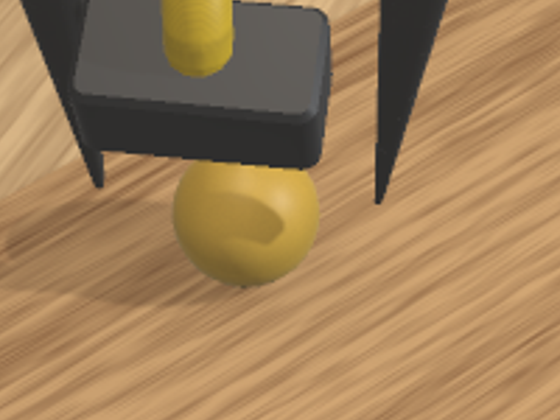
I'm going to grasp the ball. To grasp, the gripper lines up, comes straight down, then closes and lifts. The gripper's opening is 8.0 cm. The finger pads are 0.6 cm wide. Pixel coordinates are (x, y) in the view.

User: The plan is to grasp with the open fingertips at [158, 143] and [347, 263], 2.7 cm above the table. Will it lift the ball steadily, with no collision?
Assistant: Yes.
